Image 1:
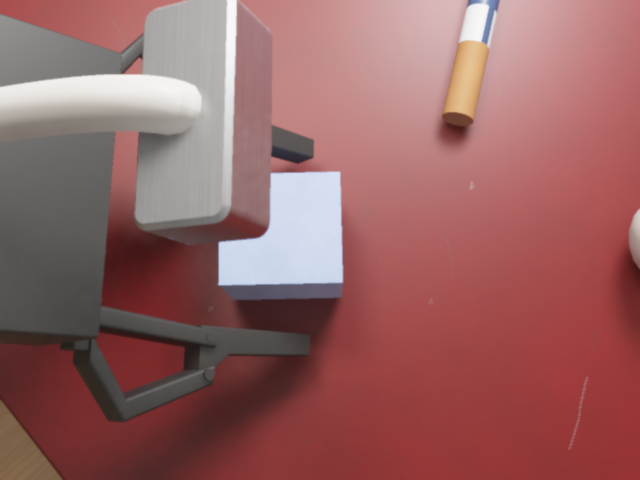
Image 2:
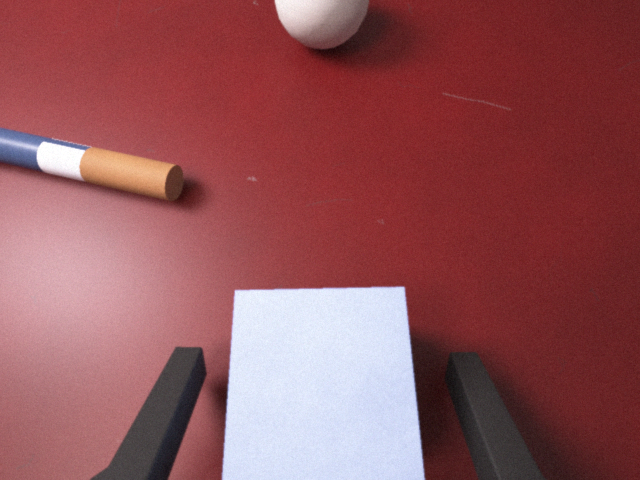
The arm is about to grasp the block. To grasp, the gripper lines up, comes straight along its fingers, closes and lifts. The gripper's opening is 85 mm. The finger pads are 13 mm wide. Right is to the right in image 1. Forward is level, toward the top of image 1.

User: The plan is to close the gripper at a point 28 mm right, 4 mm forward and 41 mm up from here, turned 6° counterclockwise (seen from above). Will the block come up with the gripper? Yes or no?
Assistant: No
